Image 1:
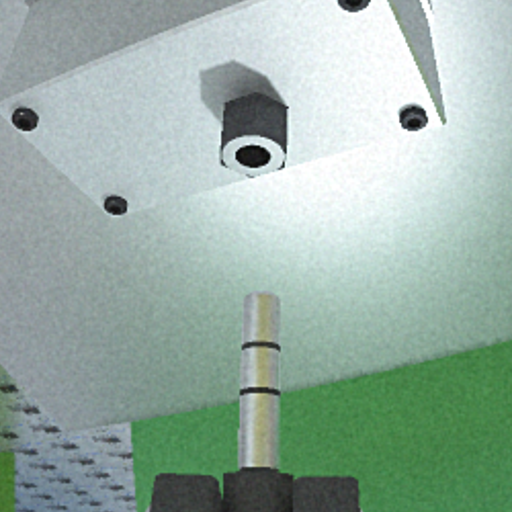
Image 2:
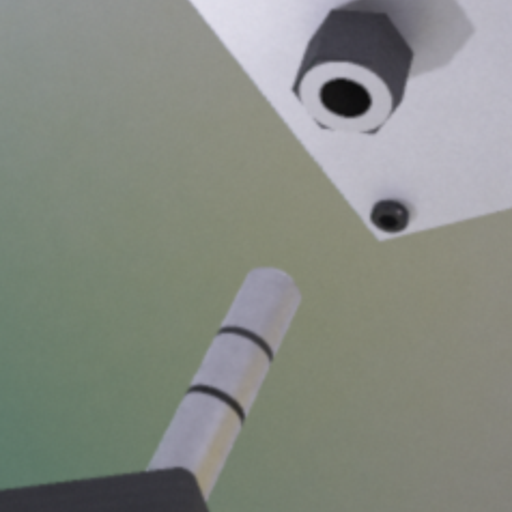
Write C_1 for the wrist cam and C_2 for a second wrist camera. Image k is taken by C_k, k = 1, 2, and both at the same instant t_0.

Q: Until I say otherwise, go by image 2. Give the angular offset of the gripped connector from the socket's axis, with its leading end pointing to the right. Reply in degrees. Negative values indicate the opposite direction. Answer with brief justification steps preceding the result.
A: Leading end at (276, 281)
20 mm back along its center line: (201, 434)
If it were straight, that would be at (228, 439)
The difference has a component of 27.0 px to the left
At about 10.3 px/mm, that's 27.0 / 10.3 = 2.6 mm
Its tail end leans asin(2.6 / 20) = 7° that way, so its leading end points to the right
=> +7
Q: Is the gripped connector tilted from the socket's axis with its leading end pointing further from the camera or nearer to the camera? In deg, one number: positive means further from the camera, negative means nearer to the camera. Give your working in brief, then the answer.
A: If it were straight, the gripped connector would be seen about 52° from end-on
It's seen about 56° from end-on
Its tail end leans 56 - 52 = 4° further from the camera, so its leading end points nearer to the camera
=> -4
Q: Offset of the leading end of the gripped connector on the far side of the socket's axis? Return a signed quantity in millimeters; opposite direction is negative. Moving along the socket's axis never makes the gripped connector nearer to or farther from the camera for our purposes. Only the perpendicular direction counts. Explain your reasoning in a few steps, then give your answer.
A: Image 2: leading end at (276, 281), socket at (345, 97)
Image 1: leading end at (262, 295), socket at (253, 156)
Let g be the gap along the axis, d the offset away from image 2's camera, and s the offset to the right in image 2
s ≈ -1.4 mm
In image 2 it looks 21.5 mm out along the axis: 0.68 g + 0.73 d + 0.01 s = 21.5
In image 1 it looks 2.8 mm across the axis (right is positive): 0.96 d + 0.27 s = 2.8
Solving: g = 28.1 mm, d = 3.3 mm
=> +3.3
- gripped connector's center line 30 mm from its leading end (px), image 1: (258, 475)
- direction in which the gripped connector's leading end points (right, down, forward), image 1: [0.00, -0.88, 0.47]
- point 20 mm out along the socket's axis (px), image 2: (310, 213)
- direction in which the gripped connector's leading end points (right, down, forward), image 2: [0.41, -0.62, 0.67]
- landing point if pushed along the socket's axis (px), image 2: (329, 112)
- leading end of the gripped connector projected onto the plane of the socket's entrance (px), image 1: (267, 164)
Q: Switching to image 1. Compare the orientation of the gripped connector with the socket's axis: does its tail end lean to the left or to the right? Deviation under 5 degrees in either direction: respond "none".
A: none
